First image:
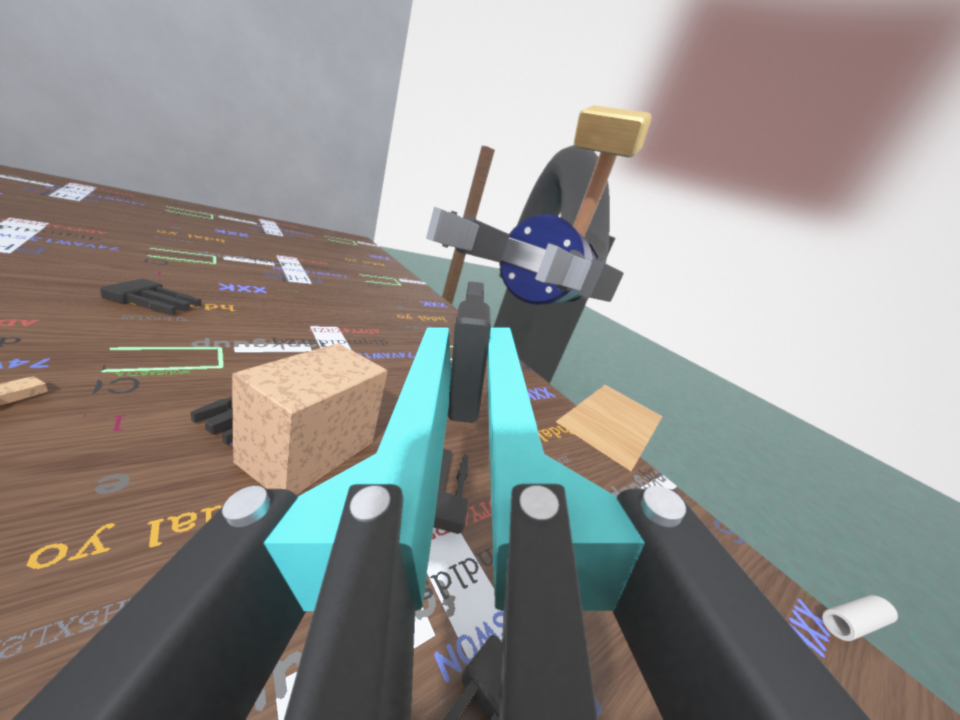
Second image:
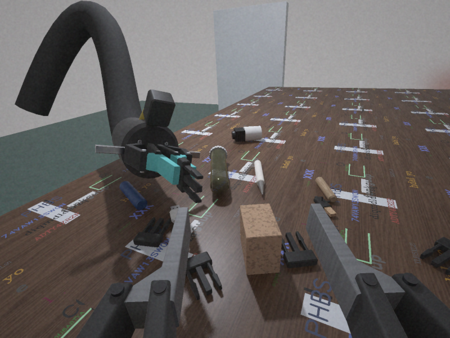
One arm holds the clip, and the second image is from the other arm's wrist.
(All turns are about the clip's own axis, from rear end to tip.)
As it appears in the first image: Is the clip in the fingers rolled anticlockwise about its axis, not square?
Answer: no
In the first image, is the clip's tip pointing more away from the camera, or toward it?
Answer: away
